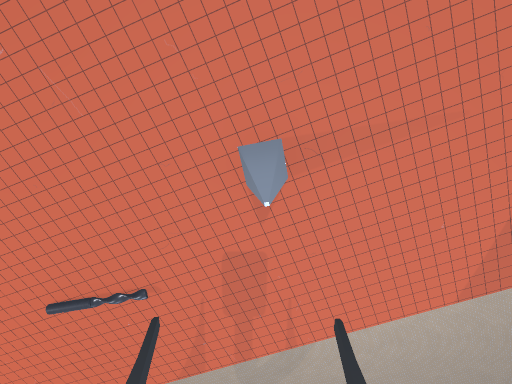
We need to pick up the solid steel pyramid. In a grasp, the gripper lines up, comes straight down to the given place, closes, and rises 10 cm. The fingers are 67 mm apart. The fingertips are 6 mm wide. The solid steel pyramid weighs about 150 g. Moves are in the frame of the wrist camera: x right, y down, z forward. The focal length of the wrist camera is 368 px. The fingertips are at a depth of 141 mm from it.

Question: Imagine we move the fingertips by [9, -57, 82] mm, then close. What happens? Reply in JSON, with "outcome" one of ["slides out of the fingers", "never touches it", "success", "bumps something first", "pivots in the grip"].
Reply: {"outcome": "success"}
